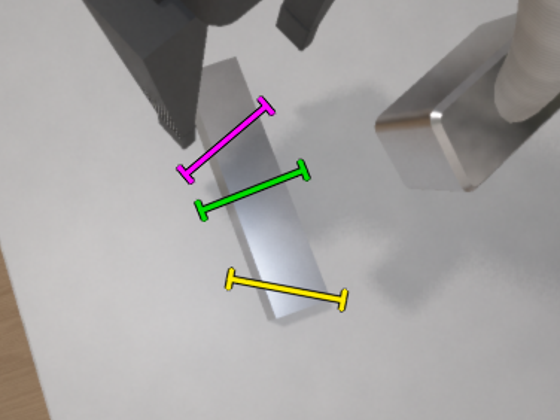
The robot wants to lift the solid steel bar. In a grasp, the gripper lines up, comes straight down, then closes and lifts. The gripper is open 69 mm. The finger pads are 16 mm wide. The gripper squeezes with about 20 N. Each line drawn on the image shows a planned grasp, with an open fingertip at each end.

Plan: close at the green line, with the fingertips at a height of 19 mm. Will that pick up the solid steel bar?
Yes.
